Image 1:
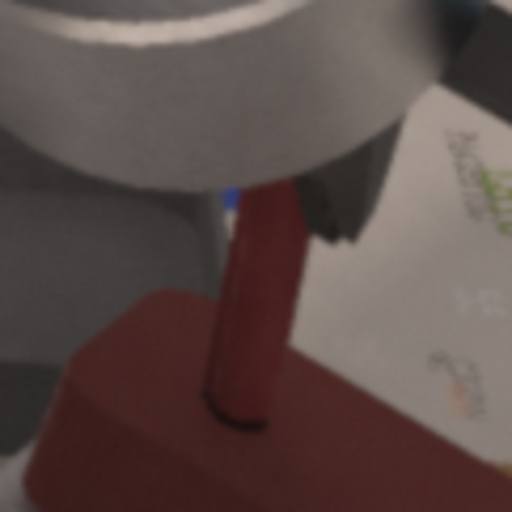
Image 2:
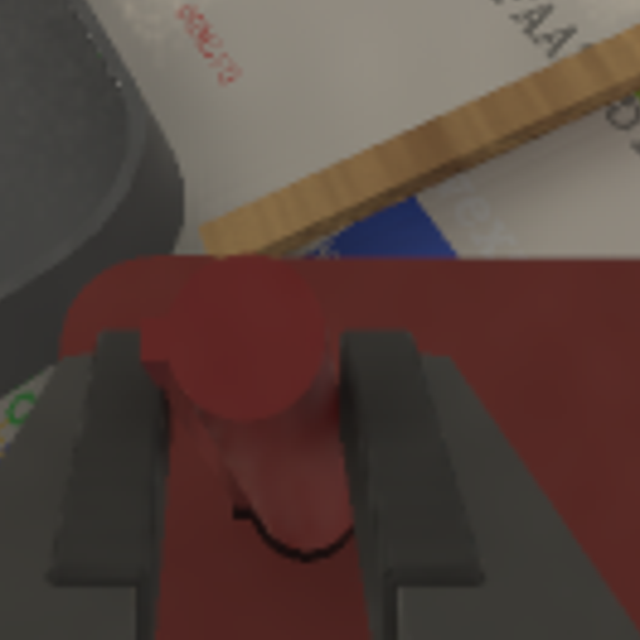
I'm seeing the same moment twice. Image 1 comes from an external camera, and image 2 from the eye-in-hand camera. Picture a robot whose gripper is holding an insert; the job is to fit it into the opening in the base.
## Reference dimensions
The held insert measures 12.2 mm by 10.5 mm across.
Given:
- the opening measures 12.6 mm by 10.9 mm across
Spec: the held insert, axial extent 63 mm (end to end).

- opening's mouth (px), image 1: (237, 412)
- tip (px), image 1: (245, 397)
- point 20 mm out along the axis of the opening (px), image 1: (283, 310)
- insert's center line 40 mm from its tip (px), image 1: (283, 206)
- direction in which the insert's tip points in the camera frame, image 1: [-0.14, 0.63, 0.77]
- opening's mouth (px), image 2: (304, 504)
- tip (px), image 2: (306, 490)
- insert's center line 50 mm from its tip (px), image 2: (262, 377)
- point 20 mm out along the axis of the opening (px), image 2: (311, 404)
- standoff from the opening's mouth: 3.0 mm
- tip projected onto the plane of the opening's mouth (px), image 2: (305, 504)
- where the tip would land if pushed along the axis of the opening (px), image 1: (238, 412)

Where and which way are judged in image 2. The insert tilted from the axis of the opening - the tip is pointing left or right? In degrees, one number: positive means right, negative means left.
4

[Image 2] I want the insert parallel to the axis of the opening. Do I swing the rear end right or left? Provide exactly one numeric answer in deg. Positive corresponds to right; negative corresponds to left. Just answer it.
4

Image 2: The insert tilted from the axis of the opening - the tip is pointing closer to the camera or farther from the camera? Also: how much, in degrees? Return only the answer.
farther, 17°

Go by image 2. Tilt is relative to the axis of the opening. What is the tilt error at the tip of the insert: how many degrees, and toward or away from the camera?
17° away from the camera

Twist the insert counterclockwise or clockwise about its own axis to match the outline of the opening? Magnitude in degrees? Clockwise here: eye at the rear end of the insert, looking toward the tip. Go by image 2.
0°

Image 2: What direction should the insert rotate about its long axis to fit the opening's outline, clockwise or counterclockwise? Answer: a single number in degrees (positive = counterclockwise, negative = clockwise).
0

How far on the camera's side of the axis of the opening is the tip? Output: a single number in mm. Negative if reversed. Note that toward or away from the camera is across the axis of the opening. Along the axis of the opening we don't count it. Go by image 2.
0.0

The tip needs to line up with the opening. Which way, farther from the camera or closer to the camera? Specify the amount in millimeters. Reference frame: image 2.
0.0 mm
